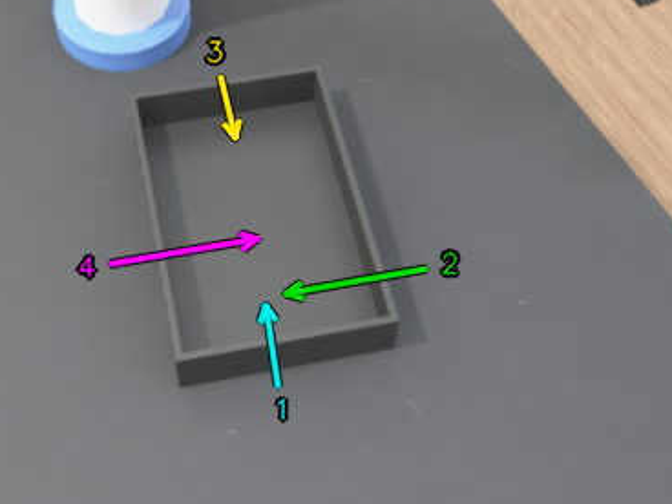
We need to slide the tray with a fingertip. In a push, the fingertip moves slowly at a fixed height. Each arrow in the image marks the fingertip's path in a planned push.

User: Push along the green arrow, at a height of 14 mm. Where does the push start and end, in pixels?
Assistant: From [425, 269] to [286, 293]

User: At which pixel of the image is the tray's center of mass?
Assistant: [254, 221]

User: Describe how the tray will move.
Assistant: It slides, and turns clockwise by about 30° (seen from above).
